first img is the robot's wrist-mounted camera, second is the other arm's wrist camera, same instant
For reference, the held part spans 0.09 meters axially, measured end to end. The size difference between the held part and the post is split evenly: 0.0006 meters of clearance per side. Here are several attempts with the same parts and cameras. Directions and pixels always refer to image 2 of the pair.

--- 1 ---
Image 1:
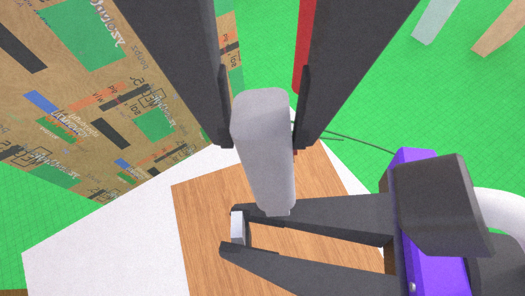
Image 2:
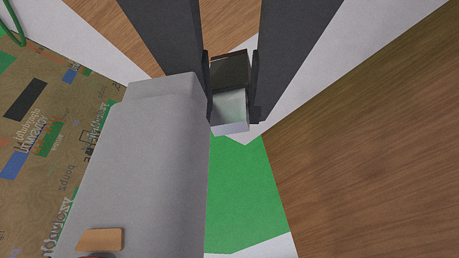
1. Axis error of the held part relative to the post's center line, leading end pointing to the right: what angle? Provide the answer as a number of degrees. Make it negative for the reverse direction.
-2

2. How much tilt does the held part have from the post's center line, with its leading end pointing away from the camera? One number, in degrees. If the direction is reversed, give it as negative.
-6

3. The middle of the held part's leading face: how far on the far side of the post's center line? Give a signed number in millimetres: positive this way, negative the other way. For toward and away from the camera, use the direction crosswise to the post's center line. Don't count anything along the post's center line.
-20

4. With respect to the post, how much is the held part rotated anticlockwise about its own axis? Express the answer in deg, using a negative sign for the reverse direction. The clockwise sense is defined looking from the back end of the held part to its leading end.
-4
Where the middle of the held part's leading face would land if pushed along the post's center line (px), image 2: x=170, y=89
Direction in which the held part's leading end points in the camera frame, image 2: [0.00, -0.84, 0.55]

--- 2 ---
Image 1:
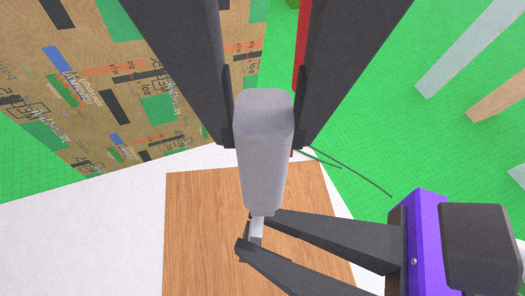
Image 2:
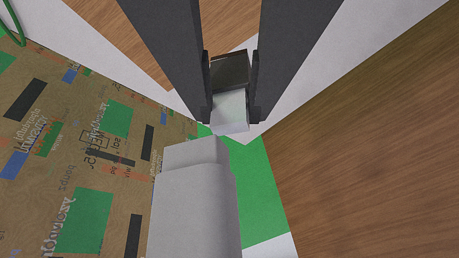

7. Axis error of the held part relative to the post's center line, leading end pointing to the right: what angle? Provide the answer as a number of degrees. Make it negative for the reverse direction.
-6

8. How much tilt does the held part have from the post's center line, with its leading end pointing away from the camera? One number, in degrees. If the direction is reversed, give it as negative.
-7

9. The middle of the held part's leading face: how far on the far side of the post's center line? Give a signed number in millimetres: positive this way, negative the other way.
6

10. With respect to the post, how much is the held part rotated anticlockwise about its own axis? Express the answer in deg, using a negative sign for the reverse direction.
5
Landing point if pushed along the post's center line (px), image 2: x=199, y=133
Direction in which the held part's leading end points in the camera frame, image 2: [-0.07, -0.85, 0.53]
